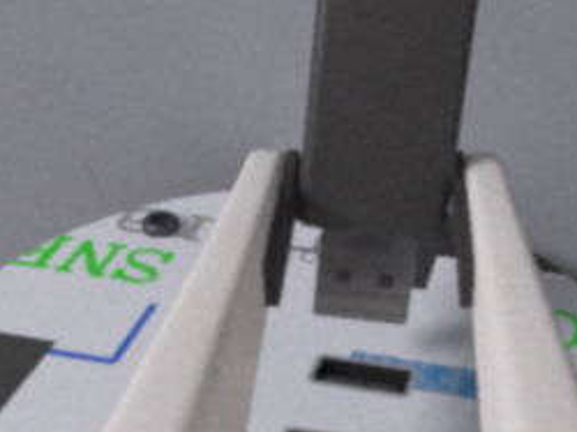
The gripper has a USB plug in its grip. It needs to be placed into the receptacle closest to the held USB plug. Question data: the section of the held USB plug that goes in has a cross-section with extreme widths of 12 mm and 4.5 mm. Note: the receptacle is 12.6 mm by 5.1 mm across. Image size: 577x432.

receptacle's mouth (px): (362, 375)
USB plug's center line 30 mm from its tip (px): (387, 80)
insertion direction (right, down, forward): [-0.06, 0.84, 0.54]
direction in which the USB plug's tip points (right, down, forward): [-0.14, 0.94, 0.31]
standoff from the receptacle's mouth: 11 mm
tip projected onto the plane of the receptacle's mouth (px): (358, 378)
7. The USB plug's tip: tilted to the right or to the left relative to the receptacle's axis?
left
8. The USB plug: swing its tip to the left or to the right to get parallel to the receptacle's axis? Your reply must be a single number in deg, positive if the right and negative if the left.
5
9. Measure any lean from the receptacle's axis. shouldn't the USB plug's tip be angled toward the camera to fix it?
no
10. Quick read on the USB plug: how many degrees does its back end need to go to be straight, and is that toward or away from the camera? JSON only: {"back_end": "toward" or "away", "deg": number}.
{"back_end": "toward", "deg": 14}
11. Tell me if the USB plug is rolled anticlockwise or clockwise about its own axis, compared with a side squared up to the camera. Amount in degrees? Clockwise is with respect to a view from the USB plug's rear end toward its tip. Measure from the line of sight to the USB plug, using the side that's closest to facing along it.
anticlockwise, 1°
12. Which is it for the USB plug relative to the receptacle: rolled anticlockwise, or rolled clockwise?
anticlockwise
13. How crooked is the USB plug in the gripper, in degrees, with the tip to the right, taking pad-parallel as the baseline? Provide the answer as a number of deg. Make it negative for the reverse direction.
-7
